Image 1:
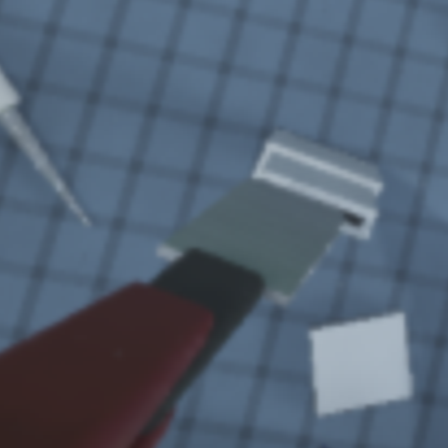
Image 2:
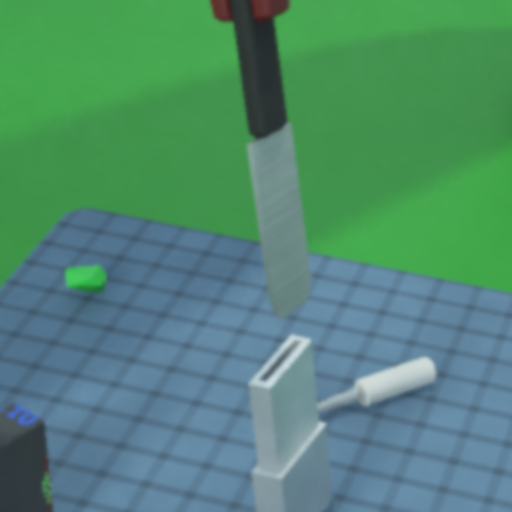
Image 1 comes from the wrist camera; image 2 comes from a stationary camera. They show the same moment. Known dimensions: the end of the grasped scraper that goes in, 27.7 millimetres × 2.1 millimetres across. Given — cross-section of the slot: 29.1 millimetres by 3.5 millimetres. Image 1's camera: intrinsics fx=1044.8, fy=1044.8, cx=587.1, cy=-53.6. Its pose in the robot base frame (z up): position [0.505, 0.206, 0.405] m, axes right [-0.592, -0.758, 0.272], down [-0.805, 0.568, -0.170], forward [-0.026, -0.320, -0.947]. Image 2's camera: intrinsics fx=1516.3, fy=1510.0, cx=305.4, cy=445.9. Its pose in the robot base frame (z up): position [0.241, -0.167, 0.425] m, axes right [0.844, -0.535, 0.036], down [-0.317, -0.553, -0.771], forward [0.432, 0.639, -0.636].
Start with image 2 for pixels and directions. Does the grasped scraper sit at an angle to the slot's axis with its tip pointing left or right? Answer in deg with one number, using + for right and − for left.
2
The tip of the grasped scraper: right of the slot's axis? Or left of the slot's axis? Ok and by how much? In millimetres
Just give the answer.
right, 6.3 mm
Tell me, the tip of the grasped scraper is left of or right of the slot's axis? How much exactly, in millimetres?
right, 6.3 mm
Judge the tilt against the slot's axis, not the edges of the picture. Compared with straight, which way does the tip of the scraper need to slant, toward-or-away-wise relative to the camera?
Away from the camera
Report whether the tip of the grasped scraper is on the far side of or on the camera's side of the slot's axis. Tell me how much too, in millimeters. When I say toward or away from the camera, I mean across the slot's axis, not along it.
far side, 2.0 mm
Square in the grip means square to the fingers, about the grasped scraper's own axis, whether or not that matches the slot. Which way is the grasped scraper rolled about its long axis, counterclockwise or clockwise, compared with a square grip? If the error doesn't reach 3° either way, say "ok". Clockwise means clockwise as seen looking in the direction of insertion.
ok
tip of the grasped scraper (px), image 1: (302, 196)
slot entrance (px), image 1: (314, 205)
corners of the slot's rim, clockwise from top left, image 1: (267, 181), (366, 217), (360, 229), (262, 193)
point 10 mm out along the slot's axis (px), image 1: (313, 212)
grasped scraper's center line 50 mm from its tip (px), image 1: (245, 253)
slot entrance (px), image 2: (280, 360)
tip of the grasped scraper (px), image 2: (293, 310)
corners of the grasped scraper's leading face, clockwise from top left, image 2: (277, 320), (305, 299), (308, 299), (280, 320)
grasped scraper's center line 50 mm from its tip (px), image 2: (275, 175)
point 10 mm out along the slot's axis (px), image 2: (278, 337)
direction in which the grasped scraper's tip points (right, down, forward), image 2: [0.12, 0.90, 0.41]
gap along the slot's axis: 19.7 mm
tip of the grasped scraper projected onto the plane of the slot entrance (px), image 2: (297, 355)
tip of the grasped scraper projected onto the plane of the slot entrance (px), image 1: (304, 184)
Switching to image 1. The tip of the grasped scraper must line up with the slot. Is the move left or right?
right
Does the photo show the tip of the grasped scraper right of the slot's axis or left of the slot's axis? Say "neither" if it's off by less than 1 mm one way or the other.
left
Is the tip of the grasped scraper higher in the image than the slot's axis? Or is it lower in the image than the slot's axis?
higher
